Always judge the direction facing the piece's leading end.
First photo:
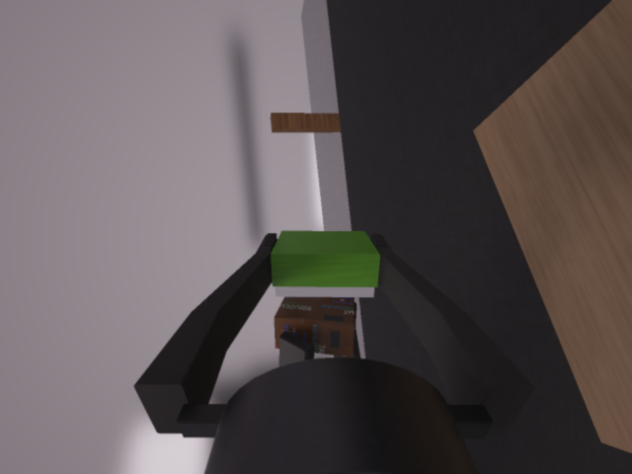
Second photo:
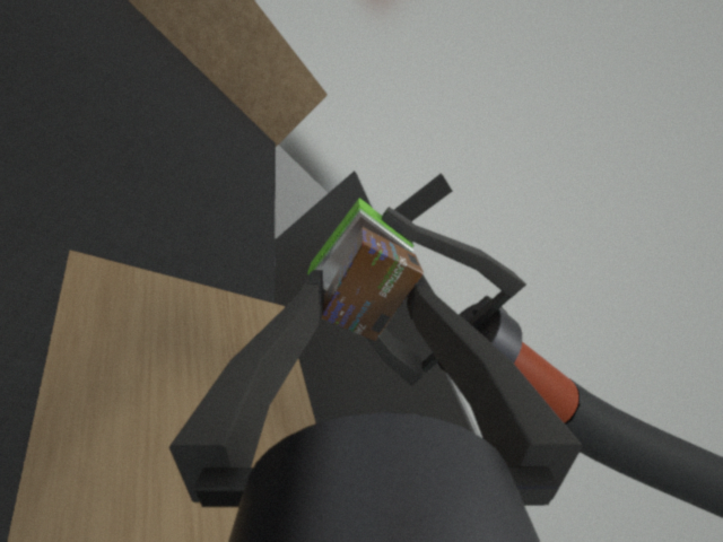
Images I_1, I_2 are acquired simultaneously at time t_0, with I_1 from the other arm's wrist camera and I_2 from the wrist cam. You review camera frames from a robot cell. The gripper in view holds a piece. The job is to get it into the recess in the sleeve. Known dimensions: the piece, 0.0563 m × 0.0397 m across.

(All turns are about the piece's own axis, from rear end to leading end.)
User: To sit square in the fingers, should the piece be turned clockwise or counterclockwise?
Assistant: Clockwise
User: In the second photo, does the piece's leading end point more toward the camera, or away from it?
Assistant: Away
